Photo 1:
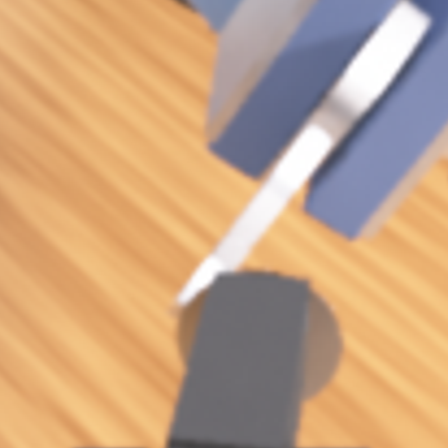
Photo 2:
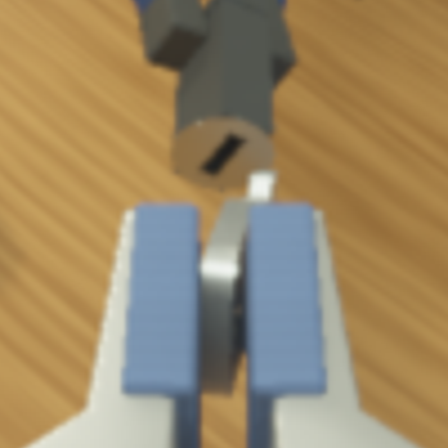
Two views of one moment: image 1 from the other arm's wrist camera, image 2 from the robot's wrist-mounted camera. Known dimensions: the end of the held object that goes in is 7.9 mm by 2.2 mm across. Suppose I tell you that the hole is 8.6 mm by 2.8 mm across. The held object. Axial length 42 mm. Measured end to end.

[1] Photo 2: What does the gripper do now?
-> Swing the held object's back end 9° right and 23° farther from the camera, pivoting on its tip. Turn it 30° clockwise, as seen from its back end. Shift the held object 6.1 mm left and 2.8 mm closer to the camera. Then slide it straight in.

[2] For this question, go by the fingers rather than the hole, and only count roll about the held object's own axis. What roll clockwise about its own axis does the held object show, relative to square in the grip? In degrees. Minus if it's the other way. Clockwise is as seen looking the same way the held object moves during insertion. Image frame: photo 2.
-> 2
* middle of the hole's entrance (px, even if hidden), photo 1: (258, 342)
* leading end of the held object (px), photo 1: (182, 314)
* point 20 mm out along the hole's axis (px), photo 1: (281, 231)
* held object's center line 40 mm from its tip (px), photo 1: (373, 61)
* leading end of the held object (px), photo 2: (268, 178)
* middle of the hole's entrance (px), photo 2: (222, 155)
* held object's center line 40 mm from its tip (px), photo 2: (217, 330)
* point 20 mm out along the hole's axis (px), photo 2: (222, 270)
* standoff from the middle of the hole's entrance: 1.8 mm
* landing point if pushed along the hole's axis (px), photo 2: (268, 168)
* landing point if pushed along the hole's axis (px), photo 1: (179, 325)
